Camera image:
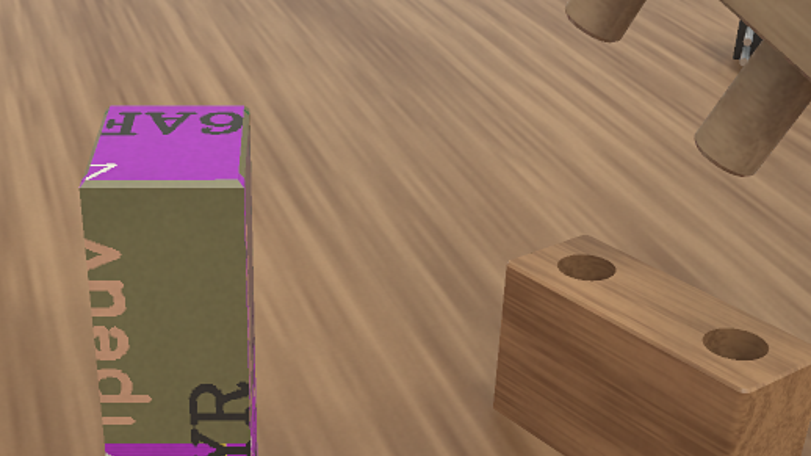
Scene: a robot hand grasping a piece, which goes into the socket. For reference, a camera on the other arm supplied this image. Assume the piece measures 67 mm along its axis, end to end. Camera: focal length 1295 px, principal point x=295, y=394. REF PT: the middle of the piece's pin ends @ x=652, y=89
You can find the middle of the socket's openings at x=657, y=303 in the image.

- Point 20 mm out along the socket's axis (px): x=680, y=164
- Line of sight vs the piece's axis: 73.4°
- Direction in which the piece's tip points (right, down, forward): [-0.41, 0.70, 0.58]
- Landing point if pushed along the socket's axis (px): x=616, y=329
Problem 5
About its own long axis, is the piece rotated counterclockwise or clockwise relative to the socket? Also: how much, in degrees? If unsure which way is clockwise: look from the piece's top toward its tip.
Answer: Clockwise, 4.9°
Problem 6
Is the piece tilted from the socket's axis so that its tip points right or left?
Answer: Left
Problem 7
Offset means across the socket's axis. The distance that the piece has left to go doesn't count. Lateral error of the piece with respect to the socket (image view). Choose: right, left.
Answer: Left
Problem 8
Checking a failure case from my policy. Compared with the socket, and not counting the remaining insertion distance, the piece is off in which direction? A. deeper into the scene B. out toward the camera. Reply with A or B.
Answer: B
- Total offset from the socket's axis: 9.8 mm
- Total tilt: 25.4°
